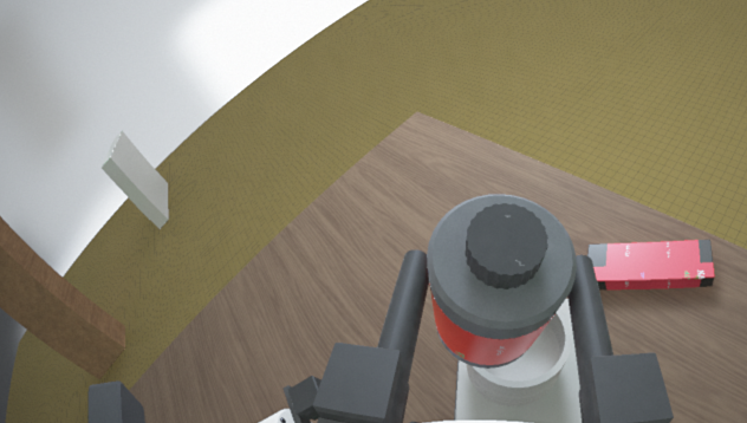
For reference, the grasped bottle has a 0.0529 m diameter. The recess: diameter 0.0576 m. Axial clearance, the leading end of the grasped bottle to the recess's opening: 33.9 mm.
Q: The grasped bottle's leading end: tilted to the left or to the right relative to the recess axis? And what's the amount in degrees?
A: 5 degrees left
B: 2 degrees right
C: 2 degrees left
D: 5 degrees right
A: A

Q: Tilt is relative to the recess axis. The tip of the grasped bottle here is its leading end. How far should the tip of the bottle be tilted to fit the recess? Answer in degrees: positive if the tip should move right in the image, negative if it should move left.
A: +5°

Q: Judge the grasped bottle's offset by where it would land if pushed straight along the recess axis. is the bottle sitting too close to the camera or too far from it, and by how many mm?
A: too close to the camera, 6 mm

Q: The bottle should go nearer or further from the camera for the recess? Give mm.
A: Further, 6 mm.

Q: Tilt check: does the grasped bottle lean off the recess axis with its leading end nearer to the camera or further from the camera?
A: further

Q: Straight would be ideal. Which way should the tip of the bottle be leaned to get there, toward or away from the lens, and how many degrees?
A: Toward the lens, 8°

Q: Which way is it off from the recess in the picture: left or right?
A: Left

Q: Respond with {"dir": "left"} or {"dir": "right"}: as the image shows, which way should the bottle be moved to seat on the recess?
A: {"dir": "right"}

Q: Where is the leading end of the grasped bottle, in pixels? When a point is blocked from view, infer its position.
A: x=486, y=319

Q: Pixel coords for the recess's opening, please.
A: x=517, y=335

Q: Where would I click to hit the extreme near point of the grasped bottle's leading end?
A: x=482, y=364

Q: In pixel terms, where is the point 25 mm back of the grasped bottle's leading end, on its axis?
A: x=490, y=304

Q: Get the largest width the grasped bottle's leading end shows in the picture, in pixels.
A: 94

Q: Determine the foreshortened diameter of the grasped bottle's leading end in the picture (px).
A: 87

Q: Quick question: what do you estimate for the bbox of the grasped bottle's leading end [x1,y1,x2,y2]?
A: [439, 277, 533, 364]

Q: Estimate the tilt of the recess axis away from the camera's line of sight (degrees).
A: 23

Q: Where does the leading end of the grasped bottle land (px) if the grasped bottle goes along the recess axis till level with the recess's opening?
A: x=487, y=343

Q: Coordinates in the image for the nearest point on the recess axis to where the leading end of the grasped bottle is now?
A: x=521, y=311

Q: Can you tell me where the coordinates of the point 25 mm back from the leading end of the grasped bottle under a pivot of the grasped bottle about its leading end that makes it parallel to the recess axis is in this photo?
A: x=486, y=297

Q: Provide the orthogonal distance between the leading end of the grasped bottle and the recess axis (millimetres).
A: 19
